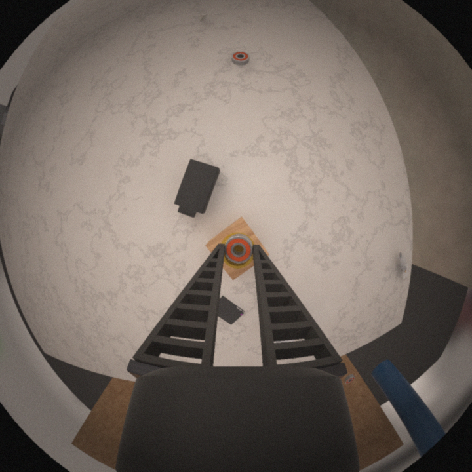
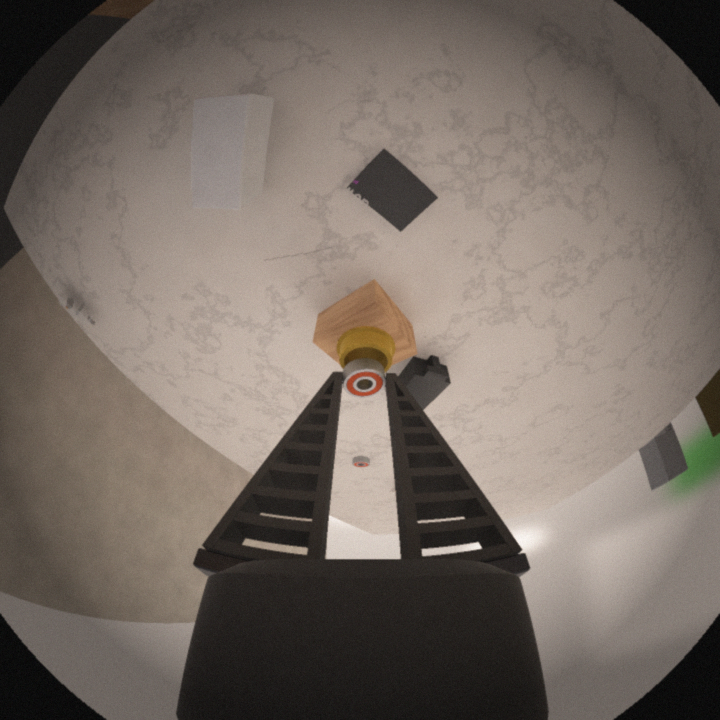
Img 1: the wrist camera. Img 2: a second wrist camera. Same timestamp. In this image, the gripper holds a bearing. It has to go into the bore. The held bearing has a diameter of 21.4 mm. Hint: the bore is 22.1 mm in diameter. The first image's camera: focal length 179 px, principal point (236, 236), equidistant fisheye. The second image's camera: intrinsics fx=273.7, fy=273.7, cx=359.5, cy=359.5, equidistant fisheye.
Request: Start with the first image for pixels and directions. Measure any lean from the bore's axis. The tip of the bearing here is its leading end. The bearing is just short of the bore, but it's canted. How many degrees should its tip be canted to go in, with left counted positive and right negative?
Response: +6°
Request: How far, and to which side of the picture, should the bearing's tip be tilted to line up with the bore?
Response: 6° to the left
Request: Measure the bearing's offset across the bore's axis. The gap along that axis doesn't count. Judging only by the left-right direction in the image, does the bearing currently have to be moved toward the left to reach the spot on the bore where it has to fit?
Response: Yes
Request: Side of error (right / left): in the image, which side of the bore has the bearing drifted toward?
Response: Right
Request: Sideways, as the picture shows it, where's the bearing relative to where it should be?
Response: Too far right
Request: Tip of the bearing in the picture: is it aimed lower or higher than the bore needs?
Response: higher
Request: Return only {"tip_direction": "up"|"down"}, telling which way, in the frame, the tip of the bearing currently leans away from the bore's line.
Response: {"tip_direction": "up"}
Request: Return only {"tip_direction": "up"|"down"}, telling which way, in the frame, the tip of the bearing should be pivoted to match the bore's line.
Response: {"tip_direction": "down"}
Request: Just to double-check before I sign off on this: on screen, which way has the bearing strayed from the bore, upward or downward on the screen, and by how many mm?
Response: Upward, 5.6 mm
